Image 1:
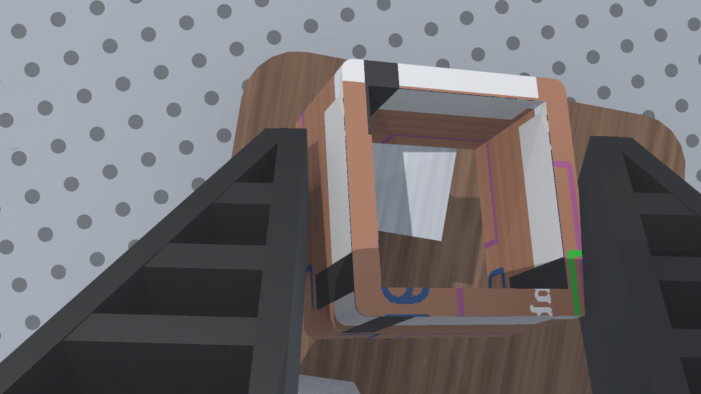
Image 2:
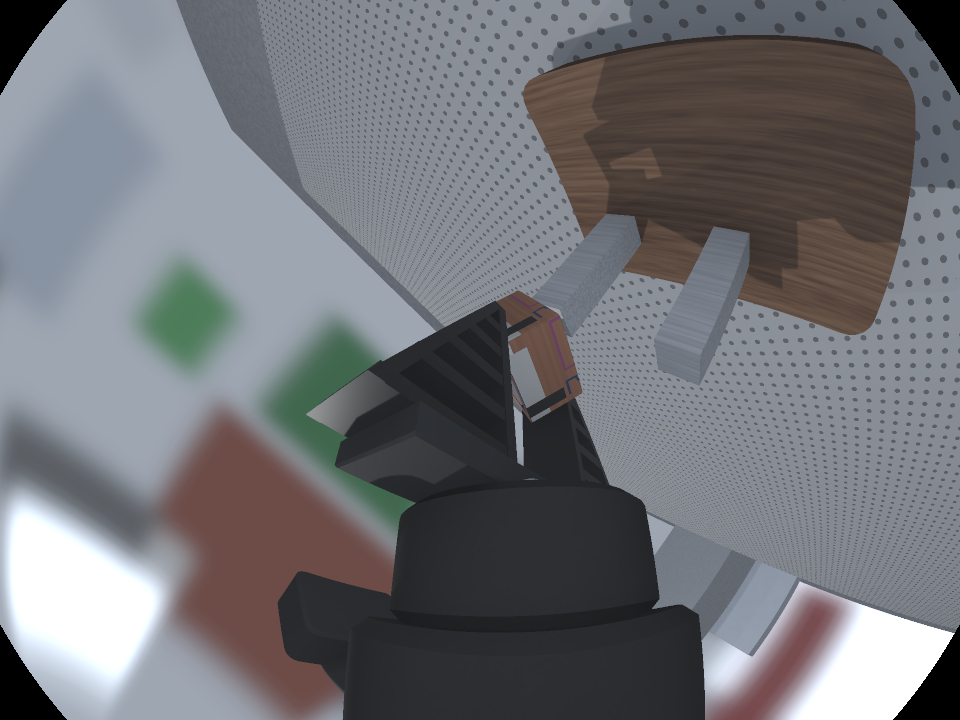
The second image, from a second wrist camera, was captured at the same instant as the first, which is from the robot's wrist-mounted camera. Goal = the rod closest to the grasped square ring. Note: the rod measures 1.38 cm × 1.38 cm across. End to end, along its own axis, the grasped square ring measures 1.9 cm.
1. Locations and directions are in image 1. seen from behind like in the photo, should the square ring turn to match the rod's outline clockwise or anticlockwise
clockwise

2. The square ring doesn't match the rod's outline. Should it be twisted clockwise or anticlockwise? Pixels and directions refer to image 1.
clockwise

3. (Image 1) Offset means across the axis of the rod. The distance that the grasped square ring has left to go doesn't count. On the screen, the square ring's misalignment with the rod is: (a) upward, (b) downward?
(b) downward

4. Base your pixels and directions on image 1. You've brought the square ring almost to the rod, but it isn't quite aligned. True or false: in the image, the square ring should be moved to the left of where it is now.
False

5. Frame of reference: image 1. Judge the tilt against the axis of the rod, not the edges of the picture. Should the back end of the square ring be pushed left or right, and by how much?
Left, 13.2°

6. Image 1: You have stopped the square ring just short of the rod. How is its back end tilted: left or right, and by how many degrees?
Right, 13.2°

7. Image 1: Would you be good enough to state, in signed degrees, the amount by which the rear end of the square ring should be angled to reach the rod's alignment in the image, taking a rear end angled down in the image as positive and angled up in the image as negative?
+17.1°
